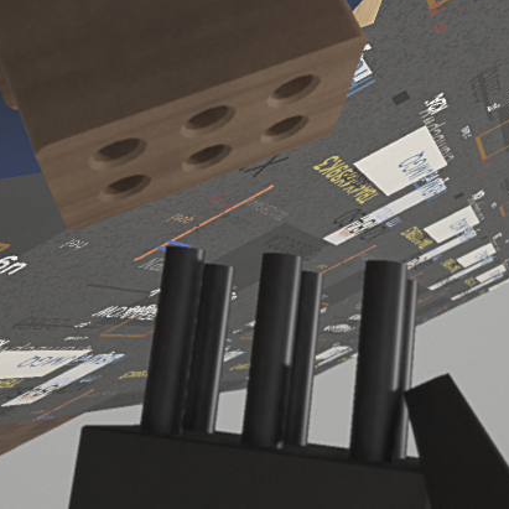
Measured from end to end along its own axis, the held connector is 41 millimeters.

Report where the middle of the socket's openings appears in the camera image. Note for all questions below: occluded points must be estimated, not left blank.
(207, 140)

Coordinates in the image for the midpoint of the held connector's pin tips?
(294, 265)

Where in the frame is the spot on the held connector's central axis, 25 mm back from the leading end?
(271, 481)

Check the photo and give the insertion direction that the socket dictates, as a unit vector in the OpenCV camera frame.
[-0.40, -0.86, 0.31]

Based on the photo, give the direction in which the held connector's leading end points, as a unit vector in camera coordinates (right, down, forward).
[0.11, -0.96, 0.25]

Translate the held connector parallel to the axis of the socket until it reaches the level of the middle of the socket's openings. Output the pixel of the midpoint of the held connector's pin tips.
(228, 120)

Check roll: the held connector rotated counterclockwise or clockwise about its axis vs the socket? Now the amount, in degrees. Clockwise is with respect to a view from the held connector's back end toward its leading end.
counterclockwise, 21°

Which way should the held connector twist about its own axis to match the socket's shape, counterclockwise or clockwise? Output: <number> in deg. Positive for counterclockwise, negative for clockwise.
-21

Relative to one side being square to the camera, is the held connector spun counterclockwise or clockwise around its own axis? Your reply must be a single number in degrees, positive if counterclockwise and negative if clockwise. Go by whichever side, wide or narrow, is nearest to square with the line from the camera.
14

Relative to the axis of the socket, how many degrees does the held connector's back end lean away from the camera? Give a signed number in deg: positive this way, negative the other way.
2

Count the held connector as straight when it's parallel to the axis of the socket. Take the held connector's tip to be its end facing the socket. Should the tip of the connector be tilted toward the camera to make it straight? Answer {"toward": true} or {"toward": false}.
{"toward": false}

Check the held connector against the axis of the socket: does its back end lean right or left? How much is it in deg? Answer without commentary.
left, 31°

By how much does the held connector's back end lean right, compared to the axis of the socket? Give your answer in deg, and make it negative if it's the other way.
-31

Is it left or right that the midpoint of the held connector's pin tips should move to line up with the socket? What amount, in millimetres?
left, 4 mm

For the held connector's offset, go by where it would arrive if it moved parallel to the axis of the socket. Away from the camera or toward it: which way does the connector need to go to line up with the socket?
away

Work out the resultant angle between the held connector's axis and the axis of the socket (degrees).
31°
